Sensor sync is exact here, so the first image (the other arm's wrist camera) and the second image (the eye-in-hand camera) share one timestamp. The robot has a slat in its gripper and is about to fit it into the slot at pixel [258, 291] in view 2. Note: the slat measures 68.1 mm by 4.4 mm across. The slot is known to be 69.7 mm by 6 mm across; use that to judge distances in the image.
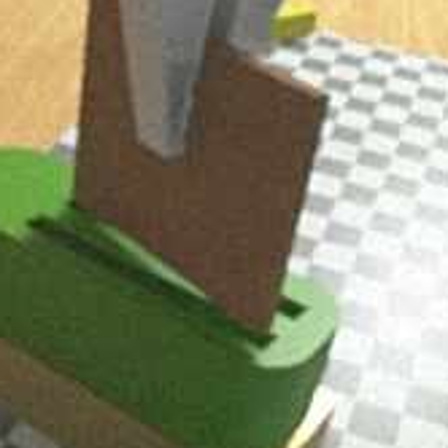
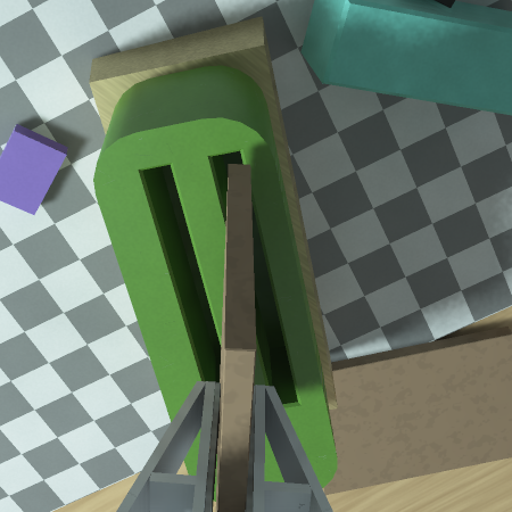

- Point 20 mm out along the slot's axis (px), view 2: (262, 349)

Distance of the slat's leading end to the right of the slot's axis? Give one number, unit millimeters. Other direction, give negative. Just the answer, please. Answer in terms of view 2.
-6
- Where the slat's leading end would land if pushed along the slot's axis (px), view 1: (161, 269)
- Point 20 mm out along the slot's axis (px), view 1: (154, 204)

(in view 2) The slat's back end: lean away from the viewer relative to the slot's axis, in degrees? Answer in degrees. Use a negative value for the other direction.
+1

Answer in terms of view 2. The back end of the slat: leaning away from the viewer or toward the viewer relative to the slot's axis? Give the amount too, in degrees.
Away, 1 degree
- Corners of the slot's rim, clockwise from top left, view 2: (211, 157), (240, 152), (298, 403), (274, 407)
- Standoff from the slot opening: 3 mm
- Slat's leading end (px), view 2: (233, 299)
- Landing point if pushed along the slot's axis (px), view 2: (232, 290)

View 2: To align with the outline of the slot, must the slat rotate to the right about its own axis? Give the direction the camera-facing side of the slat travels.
No

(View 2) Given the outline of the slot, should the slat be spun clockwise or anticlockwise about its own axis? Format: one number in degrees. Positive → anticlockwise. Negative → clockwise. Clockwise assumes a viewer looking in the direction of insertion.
+14
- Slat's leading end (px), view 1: (163, 258)

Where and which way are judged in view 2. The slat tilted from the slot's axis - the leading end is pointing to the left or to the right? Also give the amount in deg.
Right, 1 degree
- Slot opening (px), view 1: (143, 276)

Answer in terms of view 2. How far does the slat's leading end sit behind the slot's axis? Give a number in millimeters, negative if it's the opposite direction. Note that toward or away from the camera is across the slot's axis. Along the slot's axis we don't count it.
0
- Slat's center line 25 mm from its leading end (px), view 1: (178, 164)
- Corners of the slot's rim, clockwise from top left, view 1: (23, 222), (39, 213), (276, 336), (263, 349)
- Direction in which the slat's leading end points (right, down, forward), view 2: [0.04, -0.48, 0.88]
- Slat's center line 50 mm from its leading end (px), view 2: (231, 488)
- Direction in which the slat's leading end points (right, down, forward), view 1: [-0.14, 0.83, 0.54]
